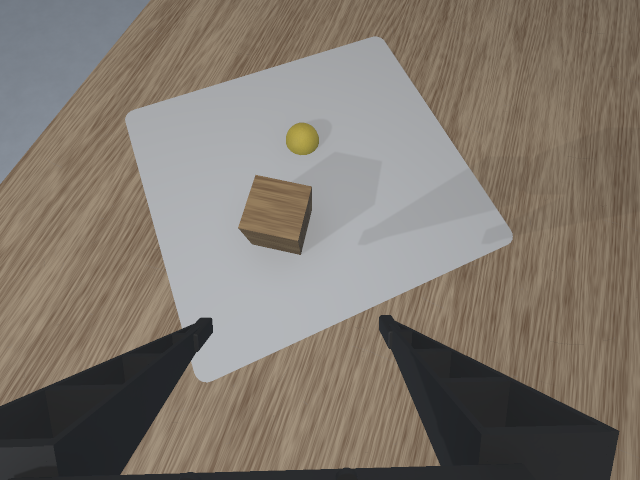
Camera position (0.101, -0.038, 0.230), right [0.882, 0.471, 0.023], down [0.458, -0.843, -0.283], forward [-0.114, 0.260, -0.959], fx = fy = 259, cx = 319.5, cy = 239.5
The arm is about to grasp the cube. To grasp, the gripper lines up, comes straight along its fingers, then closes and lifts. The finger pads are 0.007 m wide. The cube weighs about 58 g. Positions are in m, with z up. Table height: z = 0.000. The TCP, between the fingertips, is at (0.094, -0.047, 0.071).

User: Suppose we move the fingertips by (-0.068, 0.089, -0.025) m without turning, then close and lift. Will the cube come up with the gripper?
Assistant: No
